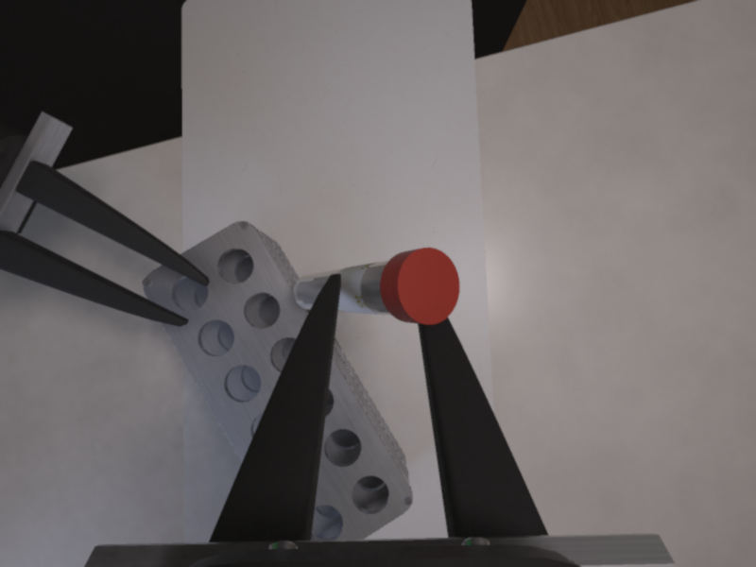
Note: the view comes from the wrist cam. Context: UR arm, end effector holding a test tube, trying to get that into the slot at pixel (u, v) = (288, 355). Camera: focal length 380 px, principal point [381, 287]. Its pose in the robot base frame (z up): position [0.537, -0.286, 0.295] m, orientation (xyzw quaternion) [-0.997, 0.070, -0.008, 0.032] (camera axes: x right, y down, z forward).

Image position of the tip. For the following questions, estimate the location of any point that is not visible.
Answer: [310, 291]

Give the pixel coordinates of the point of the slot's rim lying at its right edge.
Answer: [306, 355]

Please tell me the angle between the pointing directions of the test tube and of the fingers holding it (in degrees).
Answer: 45°

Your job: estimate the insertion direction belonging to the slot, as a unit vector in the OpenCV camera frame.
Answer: [-0.01, 0.06, 1.00]

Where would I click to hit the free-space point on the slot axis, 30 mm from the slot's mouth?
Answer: [275, 361]

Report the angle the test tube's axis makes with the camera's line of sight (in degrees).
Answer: 19°

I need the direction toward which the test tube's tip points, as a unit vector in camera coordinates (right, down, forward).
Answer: [-0.50, 0.03, 0.87]

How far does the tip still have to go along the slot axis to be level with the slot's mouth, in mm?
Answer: Hard to tell from nearly end-on: roughly 5 to 31 mm. A look from the side would settle it.

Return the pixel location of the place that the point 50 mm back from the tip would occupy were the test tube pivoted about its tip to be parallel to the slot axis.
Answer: [292, 286]

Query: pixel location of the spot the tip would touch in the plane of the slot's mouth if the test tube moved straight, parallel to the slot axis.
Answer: [313, 292]

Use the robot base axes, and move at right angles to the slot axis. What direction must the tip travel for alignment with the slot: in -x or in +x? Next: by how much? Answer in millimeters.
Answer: -x, 20 mm

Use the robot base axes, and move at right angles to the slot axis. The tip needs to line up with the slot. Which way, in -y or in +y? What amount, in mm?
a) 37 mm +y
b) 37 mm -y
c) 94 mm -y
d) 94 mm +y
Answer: b

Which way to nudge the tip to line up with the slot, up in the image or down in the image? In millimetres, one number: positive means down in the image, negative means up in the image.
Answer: 40

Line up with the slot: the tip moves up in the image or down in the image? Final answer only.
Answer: Down

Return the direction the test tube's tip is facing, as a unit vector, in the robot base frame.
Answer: [-0.48, 0.10, -0.87]

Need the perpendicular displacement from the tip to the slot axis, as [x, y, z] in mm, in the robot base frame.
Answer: [-20.5, -37.5, 0.0]

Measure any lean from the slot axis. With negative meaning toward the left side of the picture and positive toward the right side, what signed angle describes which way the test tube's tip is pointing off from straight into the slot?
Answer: -29°

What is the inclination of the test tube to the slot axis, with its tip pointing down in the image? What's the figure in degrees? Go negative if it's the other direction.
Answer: -2

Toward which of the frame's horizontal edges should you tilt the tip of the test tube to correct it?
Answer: Toward the bottom edge

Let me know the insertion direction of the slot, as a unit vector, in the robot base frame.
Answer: [0.00, 0.00, -1.00]
